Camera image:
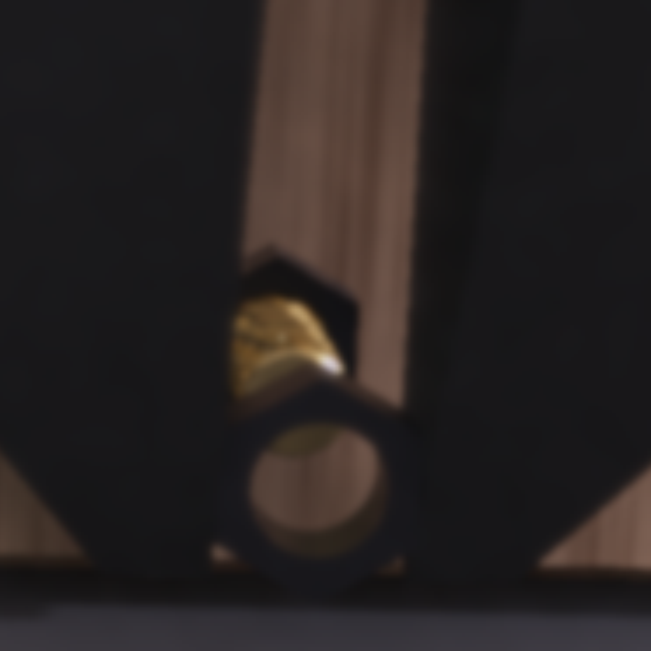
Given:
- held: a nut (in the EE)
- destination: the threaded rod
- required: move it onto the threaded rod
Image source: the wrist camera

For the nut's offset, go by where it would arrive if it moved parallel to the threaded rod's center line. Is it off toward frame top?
No
